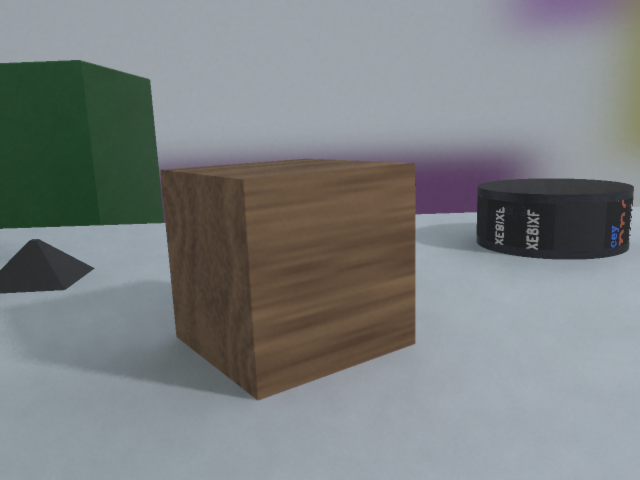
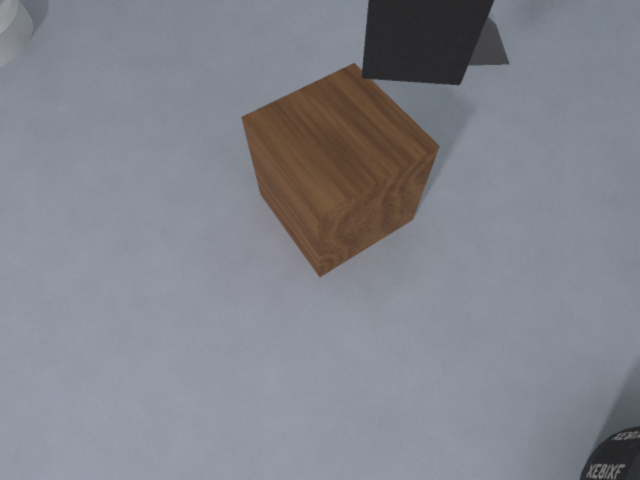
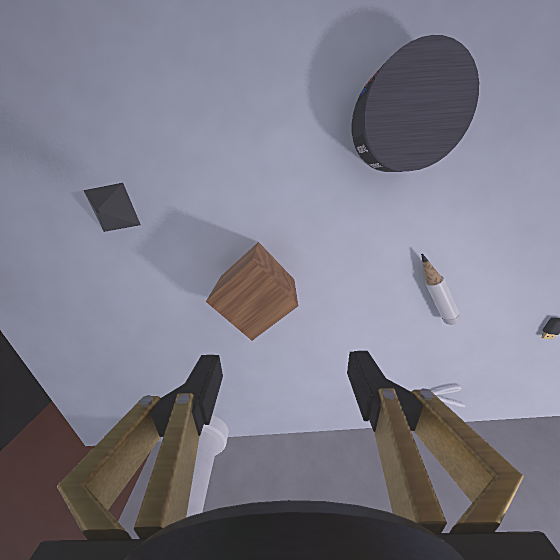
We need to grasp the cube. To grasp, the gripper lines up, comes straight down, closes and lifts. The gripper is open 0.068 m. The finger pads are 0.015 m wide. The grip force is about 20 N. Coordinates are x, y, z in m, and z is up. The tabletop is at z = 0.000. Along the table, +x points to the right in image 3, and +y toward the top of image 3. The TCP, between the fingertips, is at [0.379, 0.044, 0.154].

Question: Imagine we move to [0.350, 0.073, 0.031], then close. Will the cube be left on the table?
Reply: Yes.

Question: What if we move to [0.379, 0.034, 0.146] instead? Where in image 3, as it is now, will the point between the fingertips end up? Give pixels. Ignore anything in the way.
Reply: [284, 366]

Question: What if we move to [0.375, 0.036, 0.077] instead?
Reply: [277, 303]

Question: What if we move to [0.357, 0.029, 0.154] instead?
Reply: [245, 383]

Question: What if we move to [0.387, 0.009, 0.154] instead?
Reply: [297, 407]

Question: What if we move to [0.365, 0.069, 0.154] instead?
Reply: [257, 324]

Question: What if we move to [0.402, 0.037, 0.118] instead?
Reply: [316, 332]

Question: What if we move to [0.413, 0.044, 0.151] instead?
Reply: [345, 360]
